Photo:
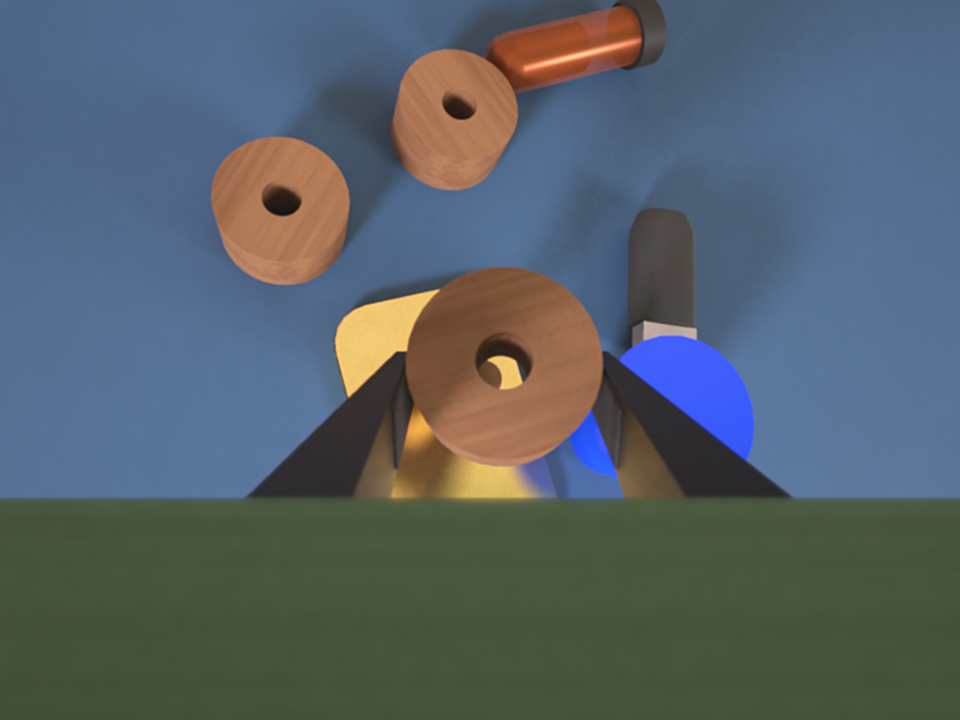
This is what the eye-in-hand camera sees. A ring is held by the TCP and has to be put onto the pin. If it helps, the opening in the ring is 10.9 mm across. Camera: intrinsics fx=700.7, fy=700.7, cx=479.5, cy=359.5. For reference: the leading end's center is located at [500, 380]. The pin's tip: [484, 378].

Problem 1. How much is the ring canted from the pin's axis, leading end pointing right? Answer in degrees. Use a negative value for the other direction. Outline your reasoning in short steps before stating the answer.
Leading end at [500, 380]
20 mm back along its center line: [503, 361]
If it were straight, that would be at [528, 362]
The difference has a component of 24.0 px left
At about 5.07 px/mm, that's 24.0 / 5.07 = 4.7 mm
Its tail end leans asin(4.7 / 20) = 14° that way, so its leading end points right
Answer: 14
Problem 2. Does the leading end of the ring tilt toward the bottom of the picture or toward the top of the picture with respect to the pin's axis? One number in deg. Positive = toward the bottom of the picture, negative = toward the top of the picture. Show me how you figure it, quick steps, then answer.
Leading end at [500, 380]
20 mm back along its center line: [503, 361]
If it were straight, that would be at [528, 362]
The difference has a component of 0.0 px toward the top of the picture
At about 5.16 px/mm, that's 0.0 / 5.16 = 0.0 mm
Its tail end leans asin(0.0 / 20) = 0° that way
Answer: 0
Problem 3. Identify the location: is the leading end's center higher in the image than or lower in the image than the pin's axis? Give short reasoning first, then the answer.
Leading end at [500, 380], pin at [484, 378]
Gap along the axis ≈ 4.4 mm
Pushed straight on, it lands at [495, 384]
Its miss has a component of 6.0 px toward the bottom of the picture
Scale that way ≈ 4.42 px/mm
Offset = 6.0 / 4.42 = 1.4 mm
Answer: Lower
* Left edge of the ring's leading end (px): [415, 380]
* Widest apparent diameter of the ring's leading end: 170 px
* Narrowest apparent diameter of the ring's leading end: 166 px
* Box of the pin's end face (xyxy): [467, 360, 502, 395]
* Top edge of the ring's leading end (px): [500, 299]
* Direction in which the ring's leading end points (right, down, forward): [0.00, 0.21, 0.98]
